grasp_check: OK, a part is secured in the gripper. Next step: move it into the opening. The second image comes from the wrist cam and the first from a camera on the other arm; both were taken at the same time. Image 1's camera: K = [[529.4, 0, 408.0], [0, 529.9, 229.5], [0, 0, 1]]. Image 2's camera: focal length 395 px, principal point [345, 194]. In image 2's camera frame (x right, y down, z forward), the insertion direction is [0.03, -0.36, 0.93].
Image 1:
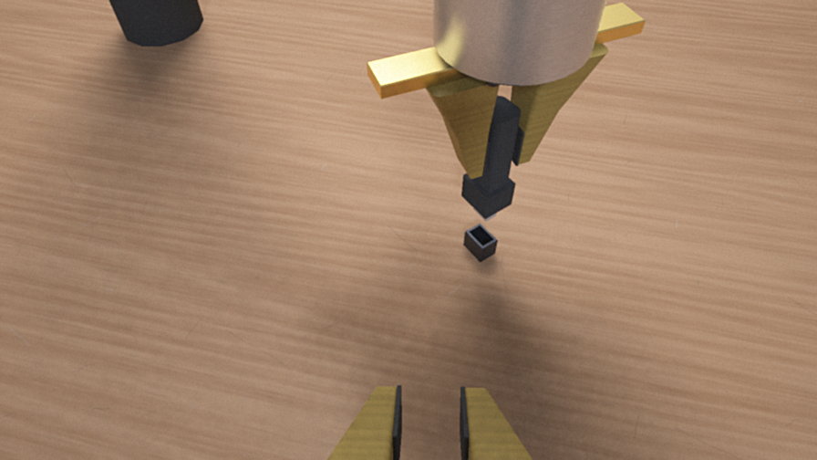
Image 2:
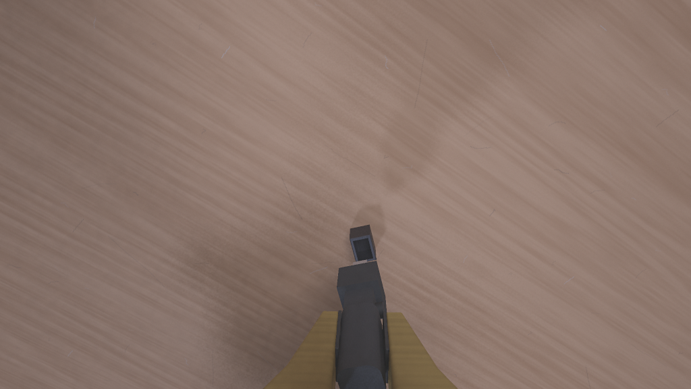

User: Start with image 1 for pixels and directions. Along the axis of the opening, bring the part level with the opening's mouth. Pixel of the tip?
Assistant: [480, 236]

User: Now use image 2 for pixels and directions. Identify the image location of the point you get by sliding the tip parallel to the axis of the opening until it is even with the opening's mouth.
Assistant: [362, 250]

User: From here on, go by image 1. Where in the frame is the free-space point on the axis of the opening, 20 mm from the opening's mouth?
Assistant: [485, 211]

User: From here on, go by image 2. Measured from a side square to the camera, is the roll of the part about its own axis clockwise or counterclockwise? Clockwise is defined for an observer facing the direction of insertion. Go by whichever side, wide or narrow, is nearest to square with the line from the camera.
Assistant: Counterclockwise

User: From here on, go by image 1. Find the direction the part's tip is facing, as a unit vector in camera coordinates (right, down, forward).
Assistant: [0.02, 0.62, 0.78]

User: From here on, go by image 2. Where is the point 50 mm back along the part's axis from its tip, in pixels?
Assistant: [362, 345]

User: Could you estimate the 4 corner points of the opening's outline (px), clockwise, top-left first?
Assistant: [352, 241], [368, 237], [373, 258], [358, 261]

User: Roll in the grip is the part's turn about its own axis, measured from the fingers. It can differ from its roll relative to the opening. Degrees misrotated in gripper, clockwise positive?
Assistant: -13°

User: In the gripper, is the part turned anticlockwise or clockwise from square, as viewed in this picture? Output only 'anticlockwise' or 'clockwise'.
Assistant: anticlockwise

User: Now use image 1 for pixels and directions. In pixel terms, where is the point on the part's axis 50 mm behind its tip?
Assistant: [494, 140]

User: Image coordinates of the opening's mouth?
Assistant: [481, 235]

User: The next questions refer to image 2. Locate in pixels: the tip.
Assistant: [362, 270]

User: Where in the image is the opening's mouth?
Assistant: [363, 249]

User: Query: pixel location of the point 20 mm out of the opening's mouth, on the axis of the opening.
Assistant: [363, 270]

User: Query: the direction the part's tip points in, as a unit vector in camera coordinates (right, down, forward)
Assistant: [0.04, -0.36, 0.93]

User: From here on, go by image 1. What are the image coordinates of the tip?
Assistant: [484, 213]

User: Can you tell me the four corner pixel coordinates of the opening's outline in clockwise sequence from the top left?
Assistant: [468, 231], [480, 225], [494, 239], [482, 246]

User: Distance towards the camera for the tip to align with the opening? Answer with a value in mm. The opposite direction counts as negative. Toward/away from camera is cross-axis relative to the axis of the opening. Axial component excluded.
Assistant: -0.4

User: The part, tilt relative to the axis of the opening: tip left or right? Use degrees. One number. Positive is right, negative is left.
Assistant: 0

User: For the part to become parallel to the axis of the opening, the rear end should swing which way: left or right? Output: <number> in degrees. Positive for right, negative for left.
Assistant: 0
